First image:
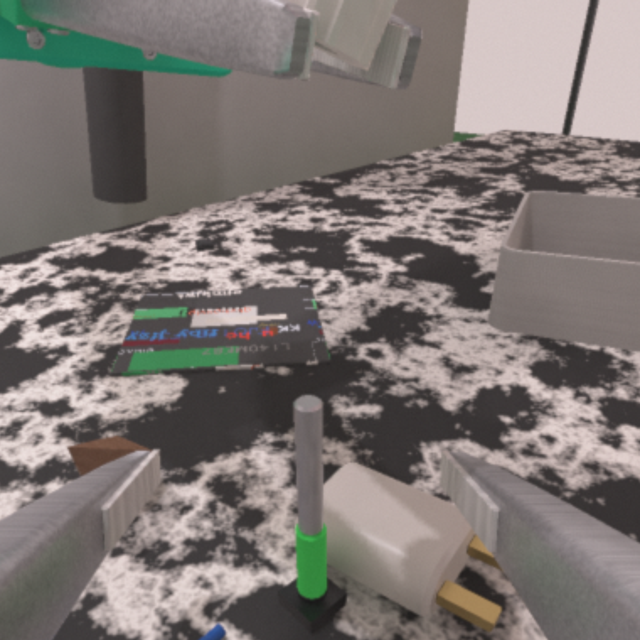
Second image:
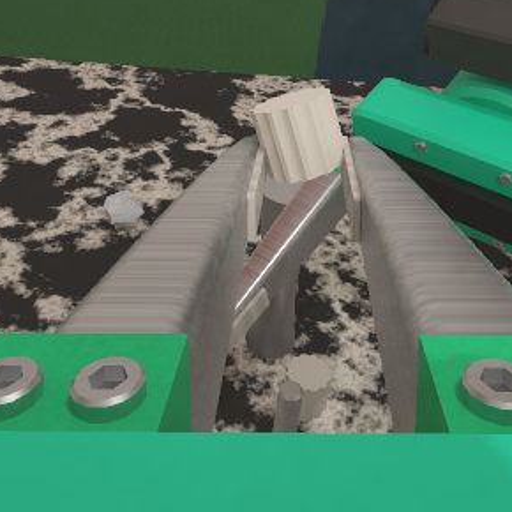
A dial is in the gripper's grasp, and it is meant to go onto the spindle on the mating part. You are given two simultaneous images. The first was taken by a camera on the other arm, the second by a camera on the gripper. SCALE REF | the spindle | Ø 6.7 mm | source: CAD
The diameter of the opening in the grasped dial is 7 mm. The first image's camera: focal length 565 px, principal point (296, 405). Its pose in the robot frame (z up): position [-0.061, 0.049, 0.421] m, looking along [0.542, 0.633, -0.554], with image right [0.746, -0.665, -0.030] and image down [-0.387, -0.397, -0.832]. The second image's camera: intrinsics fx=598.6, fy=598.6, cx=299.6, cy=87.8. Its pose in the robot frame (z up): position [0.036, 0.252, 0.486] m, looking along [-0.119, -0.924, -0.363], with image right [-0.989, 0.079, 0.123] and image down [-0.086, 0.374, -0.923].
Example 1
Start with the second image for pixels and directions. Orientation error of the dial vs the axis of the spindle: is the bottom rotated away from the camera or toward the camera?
Toward

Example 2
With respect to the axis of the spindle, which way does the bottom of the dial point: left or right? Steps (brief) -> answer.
Bottom at (308, 166)
10 mm back along its center line: (297, 126)
If it were straight, that would be at (314, 128)
The difference has a component of 17.6 px left
At about 4.4 px/mm, that's 17.6 / 4.4 = 4.0 mm
Its tail end leans asin(4.0 / 10) = 24° that way, so its bottom points right
Final answer: Right
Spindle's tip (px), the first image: (308, 401)
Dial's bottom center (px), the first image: (318, 45)
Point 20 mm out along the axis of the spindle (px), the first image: (306, 322)
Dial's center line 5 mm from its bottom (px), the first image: (331, 11)
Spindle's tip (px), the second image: (291, 388)
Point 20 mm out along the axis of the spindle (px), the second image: (300, 332)
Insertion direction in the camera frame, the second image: [-0.12, 0.92, 0.36]
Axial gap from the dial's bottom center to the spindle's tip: 69.4 mm
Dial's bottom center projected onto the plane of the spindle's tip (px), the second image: (276, 388)
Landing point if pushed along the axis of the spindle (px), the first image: (321, 394)

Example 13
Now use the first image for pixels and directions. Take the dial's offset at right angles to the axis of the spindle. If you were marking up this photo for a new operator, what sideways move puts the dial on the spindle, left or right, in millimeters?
Left, 3.0 mm

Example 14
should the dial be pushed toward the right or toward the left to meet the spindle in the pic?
toward the left

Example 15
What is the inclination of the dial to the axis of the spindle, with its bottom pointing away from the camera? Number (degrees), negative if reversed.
-6

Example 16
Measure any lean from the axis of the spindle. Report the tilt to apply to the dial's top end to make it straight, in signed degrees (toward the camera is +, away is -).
+6°
